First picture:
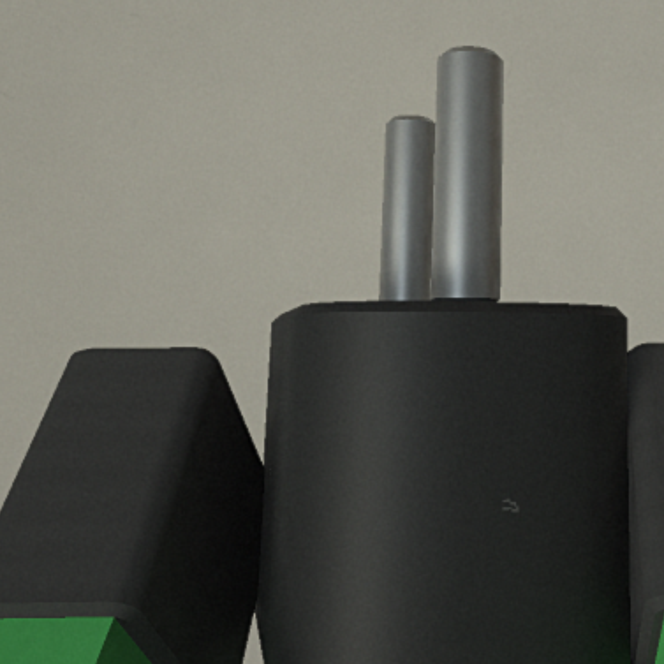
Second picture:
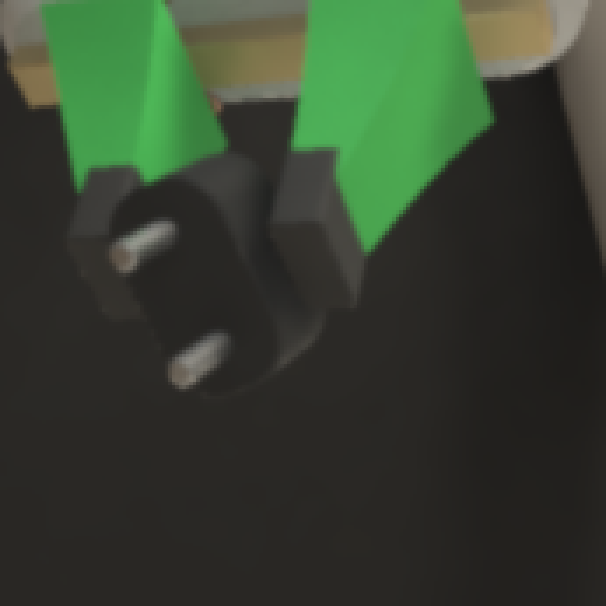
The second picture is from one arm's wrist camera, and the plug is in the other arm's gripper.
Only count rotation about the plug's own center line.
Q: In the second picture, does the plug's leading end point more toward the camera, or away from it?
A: Toward
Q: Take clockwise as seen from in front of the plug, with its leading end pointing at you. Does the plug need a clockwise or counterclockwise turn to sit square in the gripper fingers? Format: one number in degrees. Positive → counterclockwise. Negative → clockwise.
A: -20
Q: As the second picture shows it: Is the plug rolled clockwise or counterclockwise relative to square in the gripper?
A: Counterclockwise
